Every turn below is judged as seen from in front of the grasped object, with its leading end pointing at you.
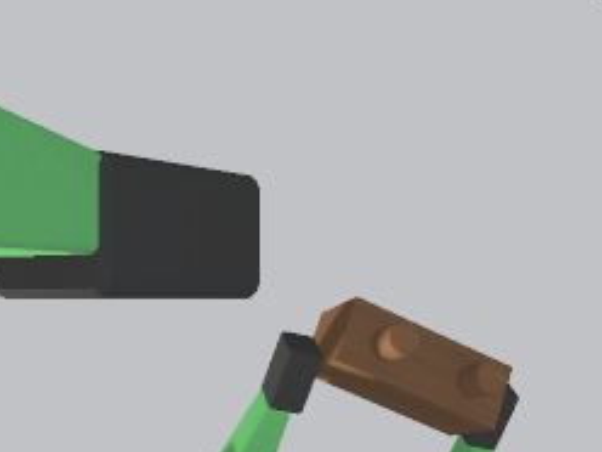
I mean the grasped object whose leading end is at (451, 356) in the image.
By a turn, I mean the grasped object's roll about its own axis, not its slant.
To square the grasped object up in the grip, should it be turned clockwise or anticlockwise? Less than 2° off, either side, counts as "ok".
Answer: anticlockwise
